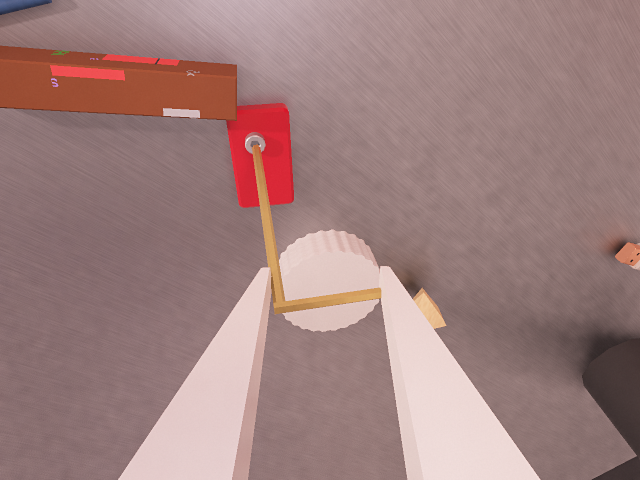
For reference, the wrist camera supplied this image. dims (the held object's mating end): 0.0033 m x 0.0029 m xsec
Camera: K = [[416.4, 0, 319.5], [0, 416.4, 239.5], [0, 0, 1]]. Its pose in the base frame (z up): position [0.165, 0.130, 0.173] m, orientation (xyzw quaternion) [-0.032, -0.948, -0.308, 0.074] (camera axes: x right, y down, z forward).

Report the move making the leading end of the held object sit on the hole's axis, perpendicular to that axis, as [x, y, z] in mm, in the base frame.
[0.2, 1.0, 0.0]
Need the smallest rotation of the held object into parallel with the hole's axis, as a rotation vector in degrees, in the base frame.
[9, 2, 0]
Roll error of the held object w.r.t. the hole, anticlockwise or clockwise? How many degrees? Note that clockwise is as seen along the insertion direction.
Can't tell exactly from this view: probably between 14° clockwise and 17° anticlockwise. I'd look again from closer, or from another side.
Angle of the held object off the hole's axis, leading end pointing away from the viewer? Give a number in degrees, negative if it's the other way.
-9
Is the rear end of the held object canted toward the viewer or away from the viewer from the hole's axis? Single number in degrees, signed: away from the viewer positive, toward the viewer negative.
9
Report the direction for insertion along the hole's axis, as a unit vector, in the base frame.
[0.00, 0.00, -1.00]
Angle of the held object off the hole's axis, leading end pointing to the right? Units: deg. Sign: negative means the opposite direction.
-2
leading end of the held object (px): [256, 147]
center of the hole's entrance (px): [255, 145]
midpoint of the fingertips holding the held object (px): [325, 275]
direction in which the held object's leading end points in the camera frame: [-0.19, -0.69, 0.70]
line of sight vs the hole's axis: 23°
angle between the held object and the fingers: 14°
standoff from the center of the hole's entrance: 4.5 mm
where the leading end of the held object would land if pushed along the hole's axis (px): [255, 143]
